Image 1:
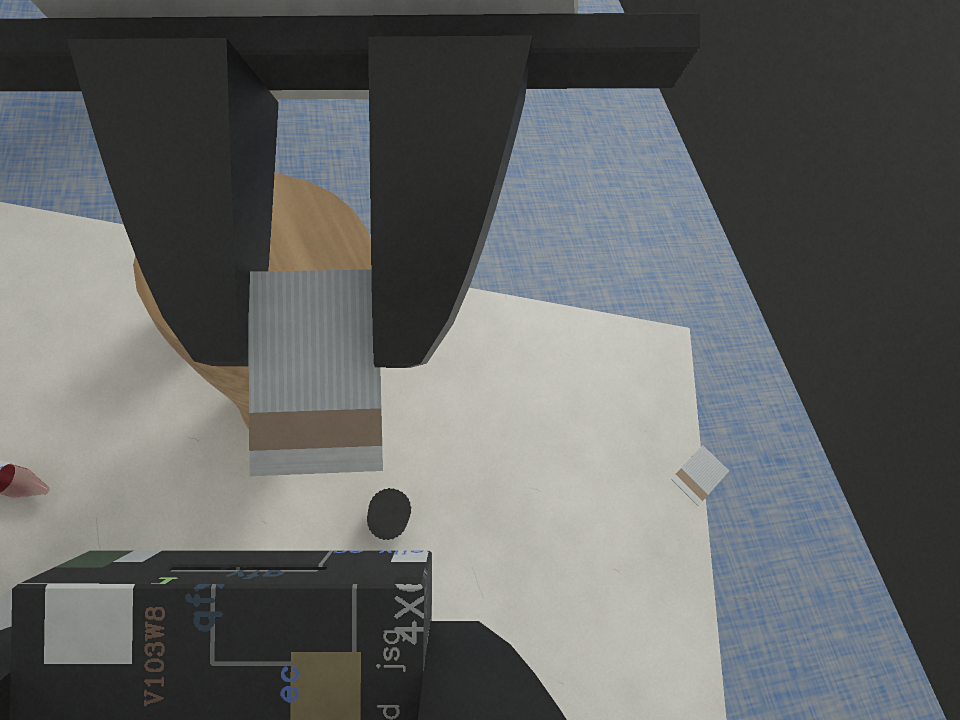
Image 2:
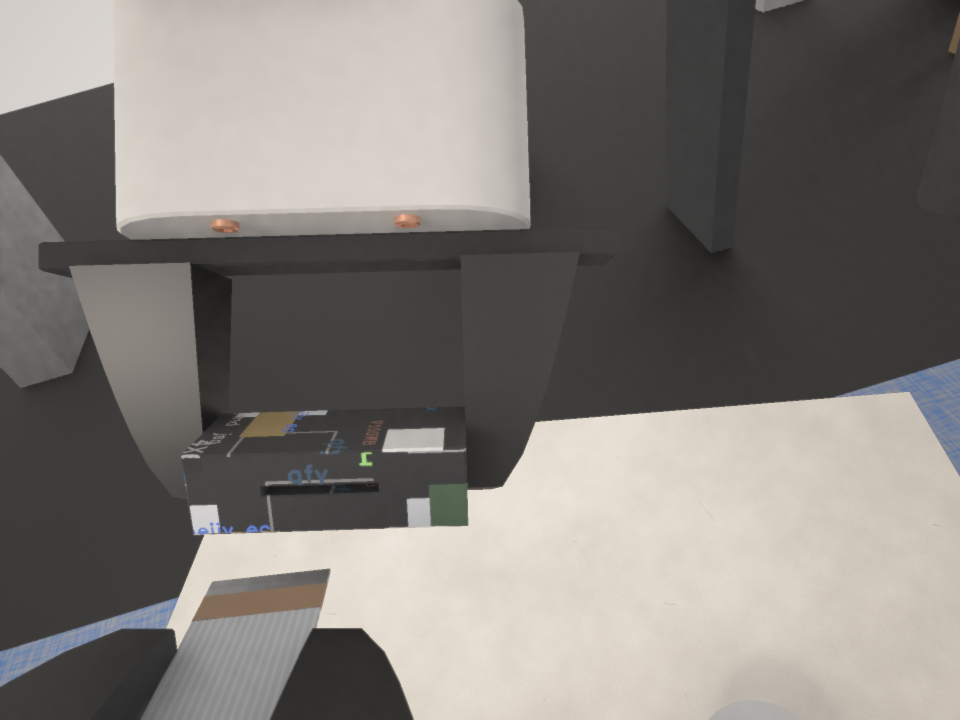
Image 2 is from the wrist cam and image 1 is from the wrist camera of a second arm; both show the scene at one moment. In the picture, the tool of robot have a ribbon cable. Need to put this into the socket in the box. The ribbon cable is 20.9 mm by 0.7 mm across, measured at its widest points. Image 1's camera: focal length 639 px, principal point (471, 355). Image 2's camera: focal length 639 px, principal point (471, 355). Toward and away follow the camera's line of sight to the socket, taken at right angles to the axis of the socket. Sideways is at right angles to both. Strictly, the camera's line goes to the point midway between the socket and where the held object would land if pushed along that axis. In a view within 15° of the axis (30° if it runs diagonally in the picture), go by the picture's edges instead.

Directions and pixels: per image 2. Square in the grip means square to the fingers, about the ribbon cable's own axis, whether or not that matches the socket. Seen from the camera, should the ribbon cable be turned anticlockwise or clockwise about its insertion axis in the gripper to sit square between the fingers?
Clockwise
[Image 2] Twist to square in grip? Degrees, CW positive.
+6°
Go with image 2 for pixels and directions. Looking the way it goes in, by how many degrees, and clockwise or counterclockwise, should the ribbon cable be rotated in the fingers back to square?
It should be rotated 6° clockwise back to square.
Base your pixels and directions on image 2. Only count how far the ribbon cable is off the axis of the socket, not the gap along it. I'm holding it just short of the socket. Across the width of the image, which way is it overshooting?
To the left.
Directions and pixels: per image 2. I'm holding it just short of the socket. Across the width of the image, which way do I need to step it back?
To the right.
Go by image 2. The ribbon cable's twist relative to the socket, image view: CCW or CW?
CCW
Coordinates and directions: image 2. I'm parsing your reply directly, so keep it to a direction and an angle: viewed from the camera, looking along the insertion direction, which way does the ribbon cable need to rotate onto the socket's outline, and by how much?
clockwise 4°
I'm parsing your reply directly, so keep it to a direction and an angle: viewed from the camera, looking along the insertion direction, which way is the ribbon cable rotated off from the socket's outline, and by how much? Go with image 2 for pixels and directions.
counterclockwise 4°
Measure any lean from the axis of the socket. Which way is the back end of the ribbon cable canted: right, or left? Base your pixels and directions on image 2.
It's canted right.
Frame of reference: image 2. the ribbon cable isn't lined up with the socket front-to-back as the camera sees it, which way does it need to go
forward, toward the camera
